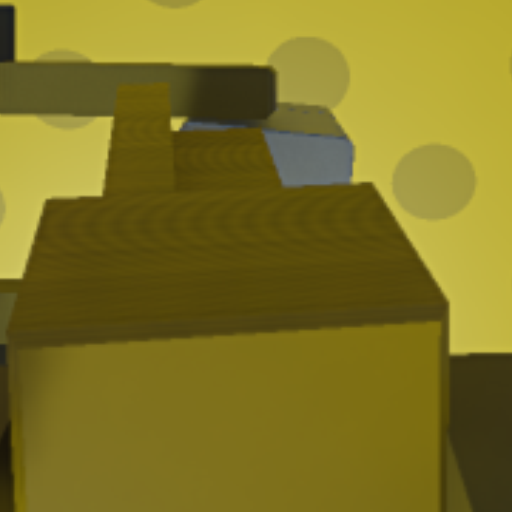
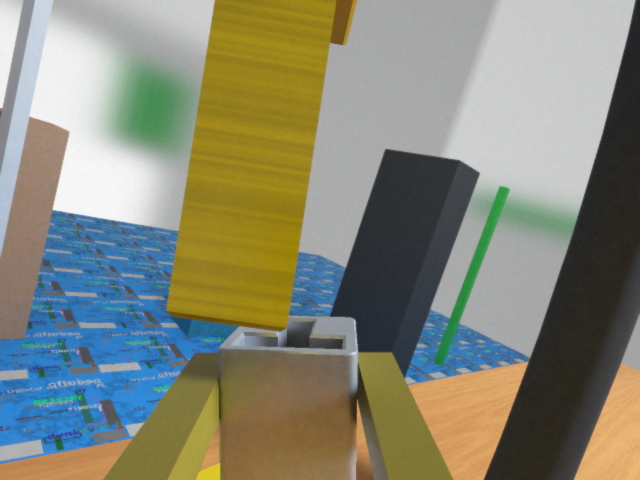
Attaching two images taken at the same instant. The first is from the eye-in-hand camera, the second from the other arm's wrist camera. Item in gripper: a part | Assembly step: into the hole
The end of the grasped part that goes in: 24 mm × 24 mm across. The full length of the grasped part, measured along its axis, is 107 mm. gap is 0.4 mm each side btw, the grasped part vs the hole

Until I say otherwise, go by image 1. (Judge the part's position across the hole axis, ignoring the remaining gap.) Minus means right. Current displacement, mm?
11.6 mm
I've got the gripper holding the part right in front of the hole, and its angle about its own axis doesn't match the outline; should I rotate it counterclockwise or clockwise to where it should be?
Rotate it 7° clockwise.
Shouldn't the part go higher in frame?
No
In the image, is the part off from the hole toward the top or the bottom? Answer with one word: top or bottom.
top
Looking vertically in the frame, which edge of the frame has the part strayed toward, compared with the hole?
The top edge
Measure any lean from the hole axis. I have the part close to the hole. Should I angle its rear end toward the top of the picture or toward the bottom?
Top
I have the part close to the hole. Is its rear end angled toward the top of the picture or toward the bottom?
Bottom
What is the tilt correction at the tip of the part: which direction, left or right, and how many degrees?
Right, 5°
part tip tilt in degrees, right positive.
-5
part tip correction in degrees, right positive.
5
